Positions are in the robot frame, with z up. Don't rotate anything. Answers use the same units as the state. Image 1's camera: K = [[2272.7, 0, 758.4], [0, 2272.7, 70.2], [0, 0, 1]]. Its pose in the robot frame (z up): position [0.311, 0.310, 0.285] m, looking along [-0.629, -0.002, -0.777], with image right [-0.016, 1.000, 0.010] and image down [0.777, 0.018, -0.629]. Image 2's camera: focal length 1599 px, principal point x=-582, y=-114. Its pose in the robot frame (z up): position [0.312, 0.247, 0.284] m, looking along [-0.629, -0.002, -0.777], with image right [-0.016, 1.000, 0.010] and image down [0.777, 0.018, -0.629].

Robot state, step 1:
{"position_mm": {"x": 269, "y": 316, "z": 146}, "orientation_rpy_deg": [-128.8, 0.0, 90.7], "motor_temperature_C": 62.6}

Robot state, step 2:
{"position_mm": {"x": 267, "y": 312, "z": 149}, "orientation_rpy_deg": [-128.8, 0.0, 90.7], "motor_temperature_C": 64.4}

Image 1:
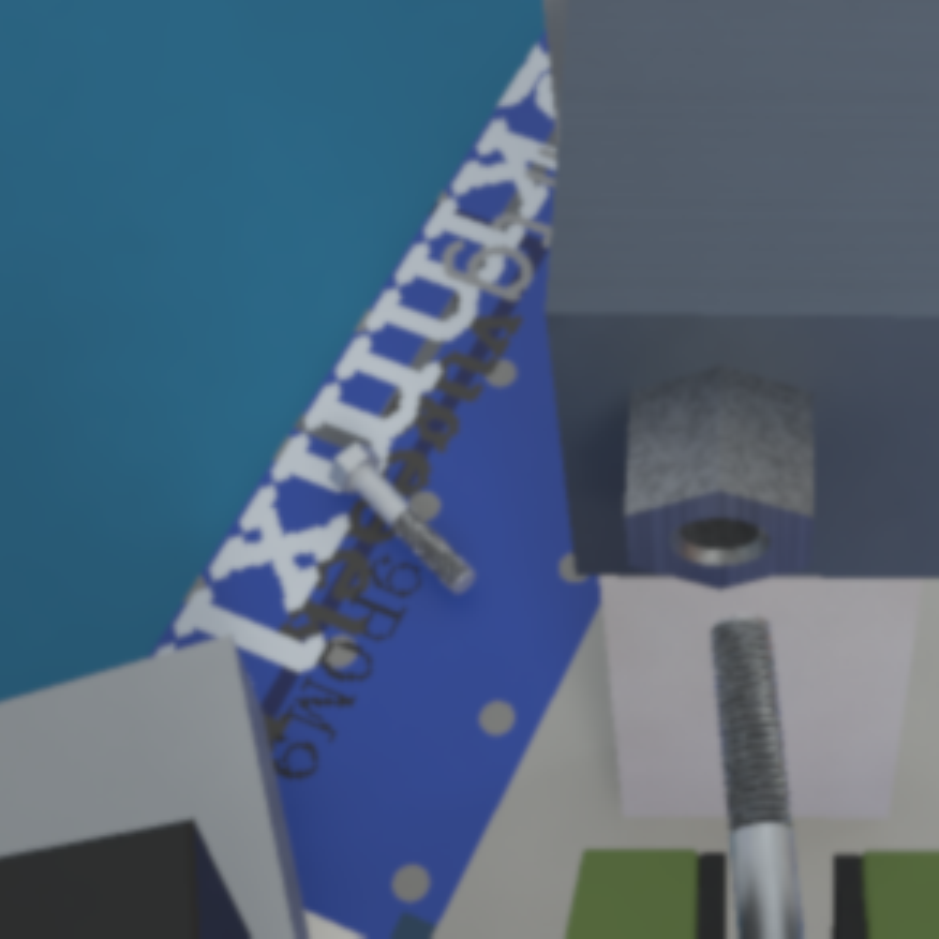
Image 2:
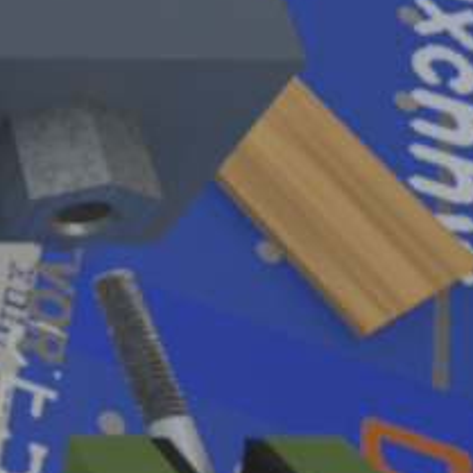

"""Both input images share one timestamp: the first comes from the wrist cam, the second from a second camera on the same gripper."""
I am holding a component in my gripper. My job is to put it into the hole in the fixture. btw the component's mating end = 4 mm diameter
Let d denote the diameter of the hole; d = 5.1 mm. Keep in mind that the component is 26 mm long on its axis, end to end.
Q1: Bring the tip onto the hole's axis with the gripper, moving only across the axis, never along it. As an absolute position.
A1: {"x": 267, "y": 311, "z": 150}

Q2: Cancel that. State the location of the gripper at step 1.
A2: {"x": 269, "y": 316, "z": 146}
